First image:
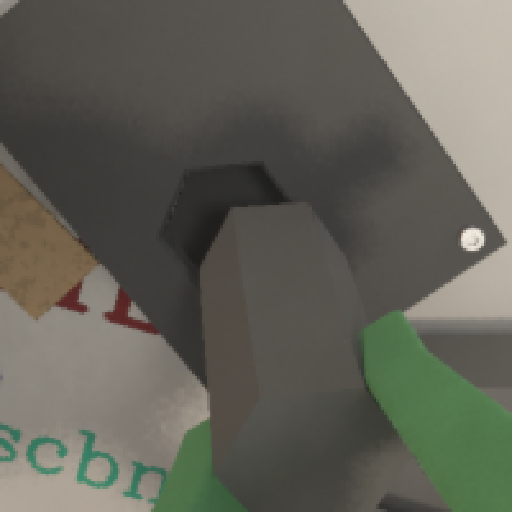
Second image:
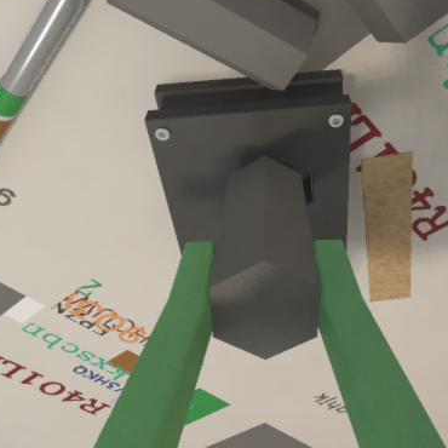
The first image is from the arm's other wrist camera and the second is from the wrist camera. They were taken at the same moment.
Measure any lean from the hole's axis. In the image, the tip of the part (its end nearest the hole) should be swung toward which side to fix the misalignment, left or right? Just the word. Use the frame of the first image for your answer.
right
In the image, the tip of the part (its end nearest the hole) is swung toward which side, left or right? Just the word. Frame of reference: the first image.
left
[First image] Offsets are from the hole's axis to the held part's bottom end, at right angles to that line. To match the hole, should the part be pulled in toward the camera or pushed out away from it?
Pulled in
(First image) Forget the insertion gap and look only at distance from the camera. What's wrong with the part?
Too far from the camera.
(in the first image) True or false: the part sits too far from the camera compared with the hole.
True
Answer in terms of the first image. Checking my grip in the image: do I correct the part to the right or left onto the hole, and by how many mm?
Left, 10 mm
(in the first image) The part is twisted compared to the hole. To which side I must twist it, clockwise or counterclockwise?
Counterclockwise
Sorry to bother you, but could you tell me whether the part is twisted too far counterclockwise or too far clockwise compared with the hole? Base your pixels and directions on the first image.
Clockwise
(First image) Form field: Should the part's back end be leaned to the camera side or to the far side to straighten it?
The back end should be leaned 8.8° to the camera side.
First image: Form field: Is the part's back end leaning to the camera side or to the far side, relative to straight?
The back end leans 8.8° to the far side.
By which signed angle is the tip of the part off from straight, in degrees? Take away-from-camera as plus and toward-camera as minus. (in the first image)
-8.8°
